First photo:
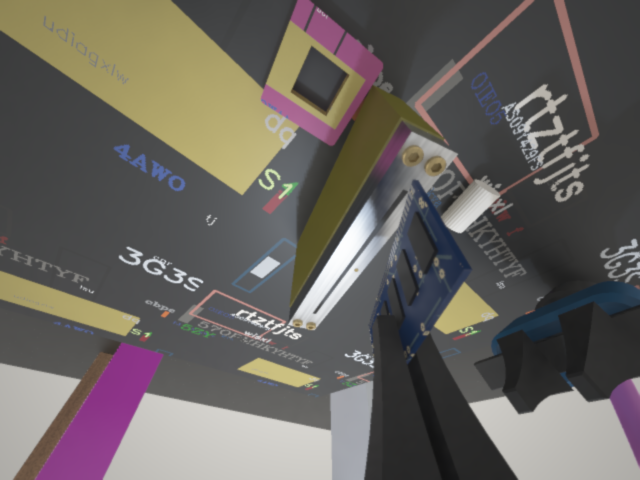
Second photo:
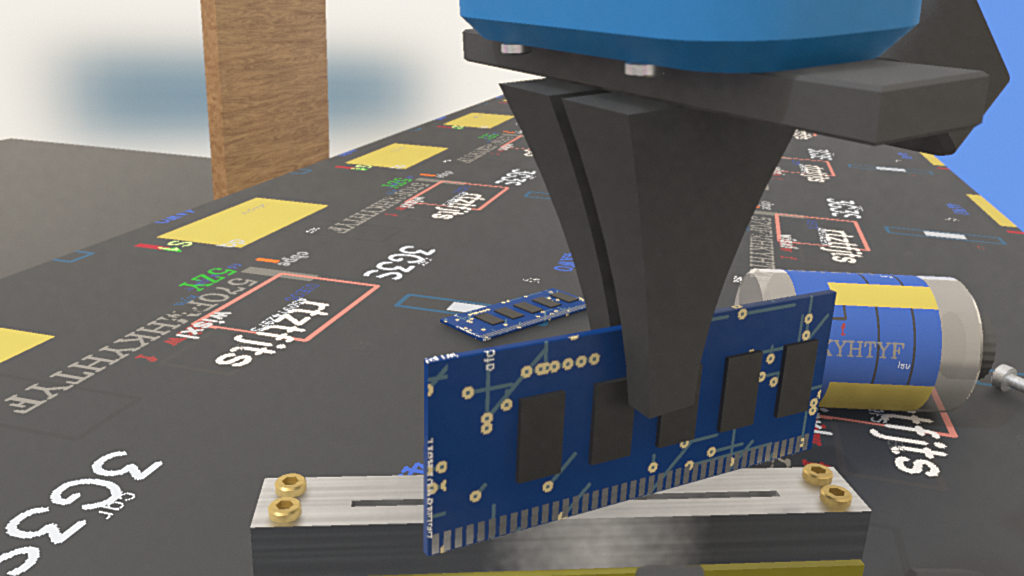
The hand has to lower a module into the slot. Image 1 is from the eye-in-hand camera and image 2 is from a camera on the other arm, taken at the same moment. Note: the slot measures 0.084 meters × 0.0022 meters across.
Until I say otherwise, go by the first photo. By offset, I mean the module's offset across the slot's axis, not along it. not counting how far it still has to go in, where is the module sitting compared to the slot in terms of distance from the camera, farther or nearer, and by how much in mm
nearer, 1.6 mm
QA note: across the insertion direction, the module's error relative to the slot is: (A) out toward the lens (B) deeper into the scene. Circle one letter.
A
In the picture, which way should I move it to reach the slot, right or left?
left
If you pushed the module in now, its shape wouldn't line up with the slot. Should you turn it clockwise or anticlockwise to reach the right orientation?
Turn it clockwise.
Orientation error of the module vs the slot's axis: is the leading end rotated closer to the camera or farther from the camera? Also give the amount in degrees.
0°
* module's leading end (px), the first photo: (385, 273)
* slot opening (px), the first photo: (348, 267)
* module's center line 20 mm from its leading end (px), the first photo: (397, 318)
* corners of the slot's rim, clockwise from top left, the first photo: (400, 192), (406, 194), (316, 313), (313, 312)
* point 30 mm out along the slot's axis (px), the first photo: (355, 332)
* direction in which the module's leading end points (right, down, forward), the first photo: [0.01, -0.68, 0.74]
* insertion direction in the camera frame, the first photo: [0.01, -0.67, 0.74]
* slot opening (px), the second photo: (571, 498)
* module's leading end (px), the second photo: (639, 495)
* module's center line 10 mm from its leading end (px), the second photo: (644, 445)
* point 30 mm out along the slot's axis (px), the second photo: (581, 355)
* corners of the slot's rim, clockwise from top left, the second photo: (359, 500), (769, 490), (773, 496), (358, 506)
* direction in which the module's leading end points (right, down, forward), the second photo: [-0.03, 0.95, 0.32]
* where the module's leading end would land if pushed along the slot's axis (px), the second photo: (636, 530)
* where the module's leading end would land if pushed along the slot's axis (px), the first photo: (382, 259)
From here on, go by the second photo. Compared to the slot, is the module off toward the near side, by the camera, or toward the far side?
Toward the near side, 8.2 mm.
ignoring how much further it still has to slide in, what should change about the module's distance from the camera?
make it farther
